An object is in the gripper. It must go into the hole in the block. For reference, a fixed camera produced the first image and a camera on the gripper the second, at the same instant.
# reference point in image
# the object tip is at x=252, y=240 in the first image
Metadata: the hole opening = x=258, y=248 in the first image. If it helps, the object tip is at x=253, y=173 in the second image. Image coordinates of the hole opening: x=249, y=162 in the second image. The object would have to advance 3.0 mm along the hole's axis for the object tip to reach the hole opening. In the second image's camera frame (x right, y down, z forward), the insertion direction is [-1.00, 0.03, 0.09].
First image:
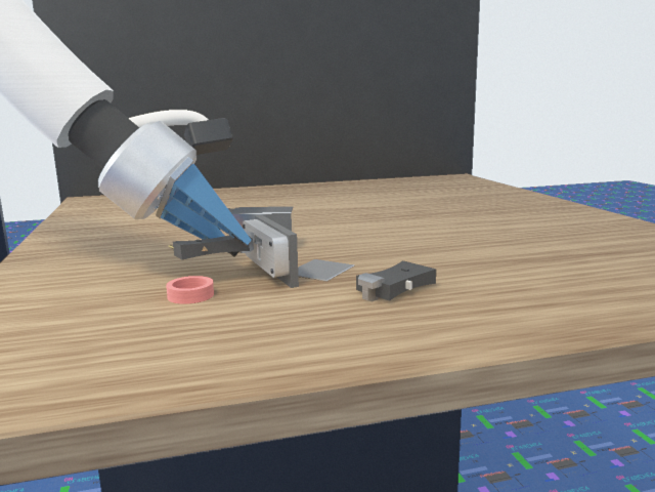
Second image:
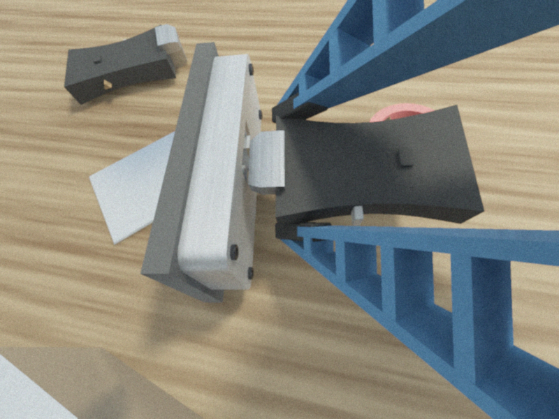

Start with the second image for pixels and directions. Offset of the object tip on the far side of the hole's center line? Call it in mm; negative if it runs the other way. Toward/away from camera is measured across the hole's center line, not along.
-9.8
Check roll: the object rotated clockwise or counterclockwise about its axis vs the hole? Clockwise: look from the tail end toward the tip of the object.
Counterclockwise
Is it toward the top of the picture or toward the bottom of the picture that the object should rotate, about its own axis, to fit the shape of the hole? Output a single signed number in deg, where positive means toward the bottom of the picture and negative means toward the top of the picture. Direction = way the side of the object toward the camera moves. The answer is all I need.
-8
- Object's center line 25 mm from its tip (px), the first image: x=225, y=244
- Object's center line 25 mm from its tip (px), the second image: x=325, y=169
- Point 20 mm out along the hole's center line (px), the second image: x=302, y=159
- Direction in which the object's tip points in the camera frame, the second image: [-1.00, 0.03, 0.09]
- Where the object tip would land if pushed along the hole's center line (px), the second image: x=245, y=173
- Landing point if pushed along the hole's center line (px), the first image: x=255, y=240
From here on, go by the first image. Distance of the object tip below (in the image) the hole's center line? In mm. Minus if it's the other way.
-7.8
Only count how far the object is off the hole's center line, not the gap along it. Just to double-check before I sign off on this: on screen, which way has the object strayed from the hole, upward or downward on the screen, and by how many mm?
Upward, 7.8 mm
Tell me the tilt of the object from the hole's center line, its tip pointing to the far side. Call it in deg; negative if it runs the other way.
0
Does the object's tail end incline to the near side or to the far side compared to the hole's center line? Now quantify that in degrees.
0°
